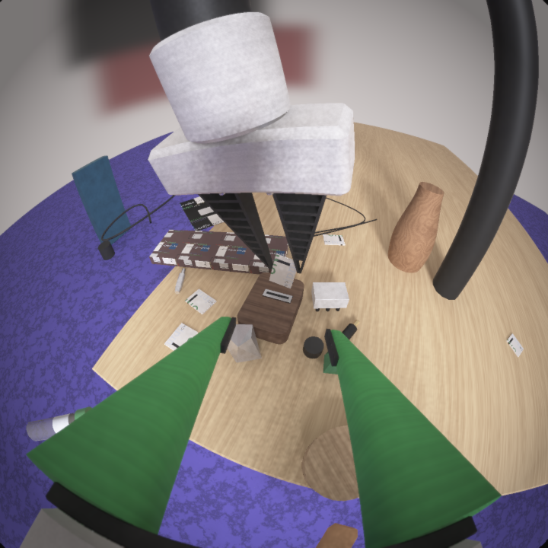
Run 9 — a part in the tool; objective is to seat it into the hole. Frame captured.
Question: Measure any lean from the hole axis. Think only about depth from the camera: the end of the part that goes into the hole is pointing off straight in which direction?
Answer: Toward the camera

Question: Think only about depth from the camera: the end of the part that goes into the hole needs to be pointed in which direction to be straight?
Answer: Away from the camera

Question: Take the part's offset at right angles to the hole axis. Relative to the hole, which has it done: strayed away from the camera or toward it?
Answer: away

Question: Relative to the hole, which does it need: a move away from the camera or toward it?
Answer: toward

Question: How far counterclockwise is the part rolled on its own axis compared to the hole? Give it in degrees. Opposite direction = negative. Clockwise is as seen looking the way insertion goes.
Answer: 0.0

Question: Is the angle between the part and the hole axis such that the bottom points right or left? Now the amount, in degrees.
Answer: Left, 12.5°

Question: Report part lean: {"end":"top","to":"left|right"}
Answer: {"end":"top","to":"right"}
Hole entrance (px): x=277, y=295
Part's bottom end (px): x=280, y=284
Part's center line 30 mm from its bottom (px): x=287, y=259
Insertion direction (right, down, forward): [0.01, 0.72, 0.70]
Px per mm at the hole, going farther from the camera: 0.7
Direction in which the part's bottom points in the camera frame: [-0.21, 0.81, 0.54]
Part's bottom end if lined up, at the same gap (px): x=277, y=287
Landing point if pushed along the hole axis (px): x=279, y=292
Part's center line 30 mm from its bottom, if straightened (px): x=280, y=262
